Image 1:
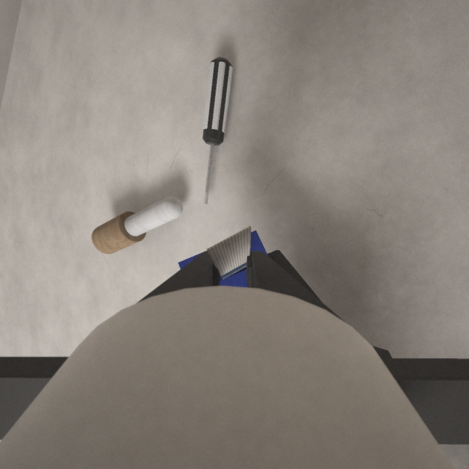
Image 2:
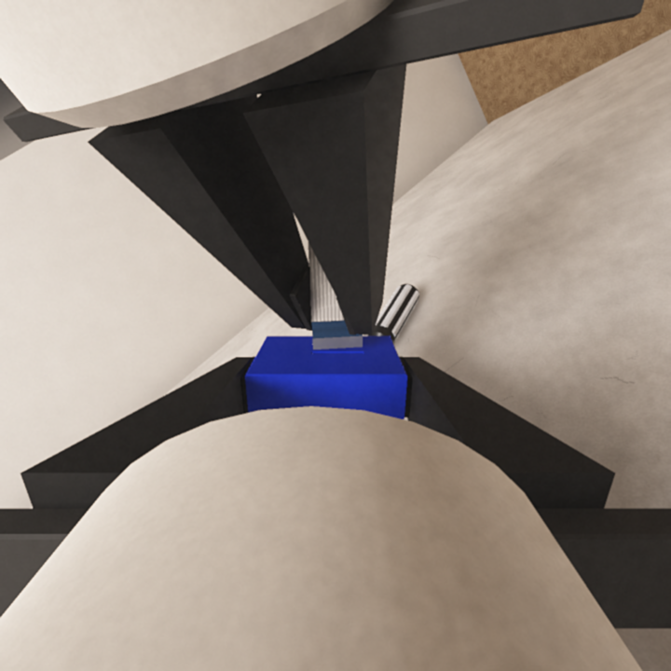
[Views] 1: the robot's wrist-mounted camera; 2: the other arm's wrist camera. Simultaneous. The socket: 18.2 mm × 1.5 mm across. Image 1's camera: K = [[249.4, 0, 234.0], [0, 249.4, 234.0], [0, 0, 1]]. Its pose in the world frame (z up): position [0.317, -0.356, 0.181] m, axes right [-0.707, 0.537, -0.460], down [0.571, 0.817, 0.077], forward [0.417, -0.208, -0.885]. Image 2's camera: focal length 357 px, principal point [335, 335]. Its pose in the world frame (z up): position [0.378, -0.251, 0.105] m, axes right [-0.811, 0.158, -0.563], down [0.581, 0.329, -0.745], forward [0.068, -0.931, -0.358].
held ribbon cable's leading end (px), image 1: [235, 271]
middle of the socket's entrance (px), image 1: [235, 272]
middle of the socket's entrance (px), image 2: [337, 352]
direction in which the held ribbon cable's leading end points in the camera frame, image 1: [0.05, 0.34, 0.94]

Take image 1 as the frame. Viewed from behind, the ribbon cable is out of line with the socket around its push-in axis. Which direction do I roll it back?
Clockwise

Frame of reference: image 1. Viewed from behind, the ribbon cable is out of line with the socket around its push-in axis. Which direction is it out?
Counterclockwise
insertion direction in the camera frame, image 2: [0.00, 0.94, 0.33]
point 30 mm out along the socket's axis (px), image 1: [237, 264]

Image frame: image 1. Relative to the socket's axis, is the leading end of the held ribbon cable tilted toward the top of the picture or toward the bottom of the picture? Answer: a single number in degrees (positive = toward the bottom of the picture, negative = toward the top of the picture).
+4.9

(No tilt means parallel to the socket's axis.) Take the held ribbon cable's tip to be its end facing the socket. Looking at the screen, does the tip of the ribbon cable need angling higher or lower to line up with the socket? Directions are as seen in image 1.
Higher
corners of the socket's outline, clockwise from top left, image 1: [220, 277], [249, 264], [250, 267], [221, 279]
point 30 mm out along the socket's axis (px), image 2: [337, 268]
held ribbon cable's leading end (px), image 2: [337, 347]

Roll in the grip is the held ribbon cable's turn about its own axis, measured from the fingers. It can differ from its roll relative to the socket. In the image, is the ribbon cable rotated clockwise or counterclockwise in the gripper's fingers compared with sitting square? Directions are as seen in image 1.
counterclockwise
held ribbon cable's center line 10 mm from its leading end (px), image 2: [337, 320]
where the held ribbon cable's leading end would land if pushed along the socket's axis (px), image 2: [337, 352]

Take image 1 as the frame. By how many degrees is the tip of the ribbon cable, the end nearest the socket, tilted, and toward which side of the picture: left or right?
4.2° to the right
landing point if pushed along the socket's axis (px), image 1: [235, 271]
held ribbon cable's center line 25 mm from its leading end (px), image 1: [233, 260]

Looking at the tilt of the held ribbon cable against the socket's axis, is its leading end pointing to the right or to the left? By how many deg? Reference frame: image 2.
1.9° right

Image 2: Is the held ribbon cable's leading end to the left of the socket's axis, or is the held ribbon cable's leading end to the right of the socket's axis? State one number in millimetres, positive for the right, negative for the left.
0
